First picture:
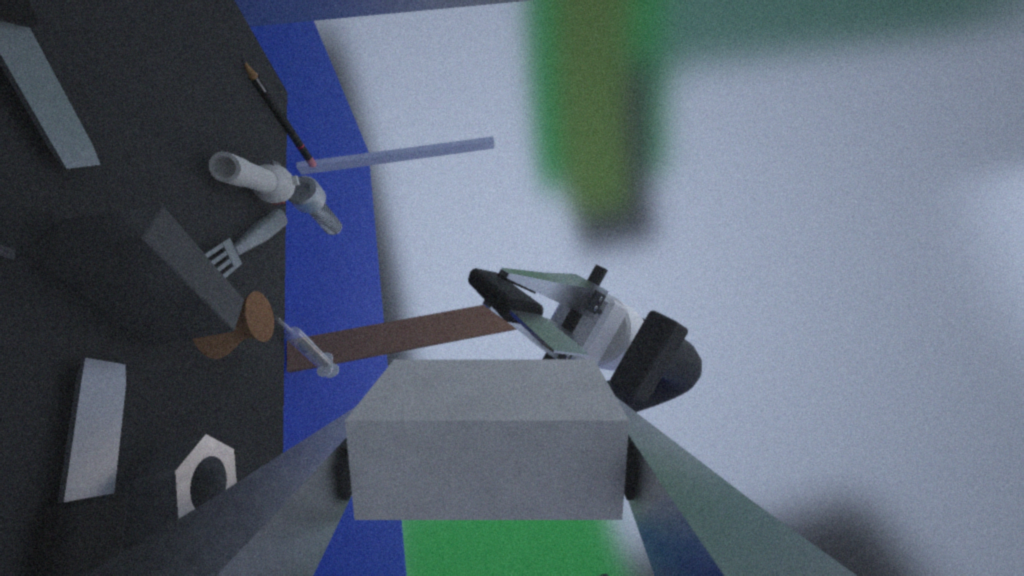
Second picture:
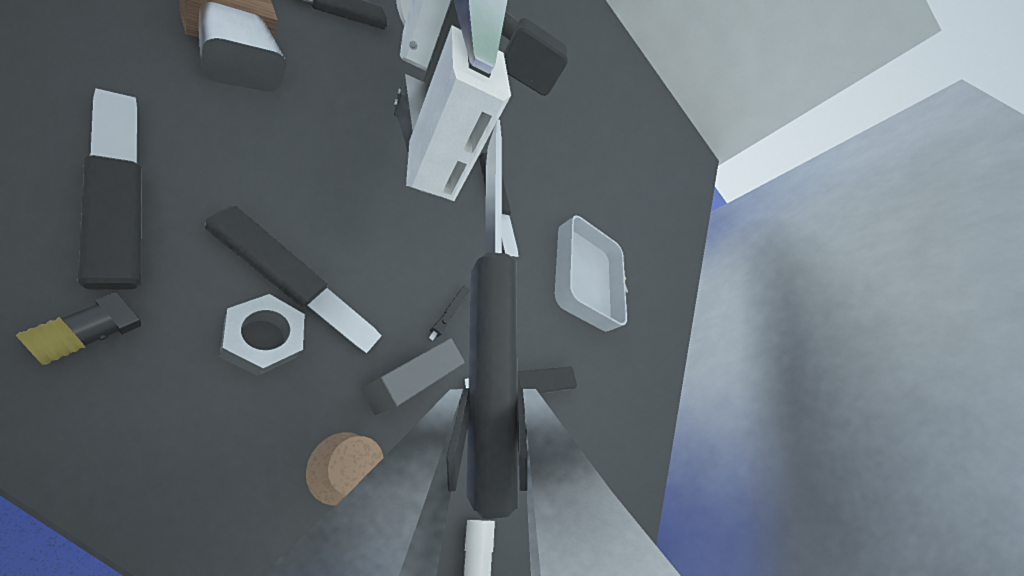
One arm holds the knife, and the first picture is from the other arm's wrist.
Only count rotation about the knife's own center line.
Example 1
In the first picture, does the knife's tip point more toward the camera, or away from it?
Toward
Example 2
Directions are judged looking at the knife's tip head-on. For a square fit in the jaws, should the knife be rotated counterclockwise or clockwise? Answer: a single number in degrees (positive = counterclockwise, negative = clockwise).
-14
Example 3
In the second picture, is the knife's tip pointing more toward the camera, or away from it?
Away
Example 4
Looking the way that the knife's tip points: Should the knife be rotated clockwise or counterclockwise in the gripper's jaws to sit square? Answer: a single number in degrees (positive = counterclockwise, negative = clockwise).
14
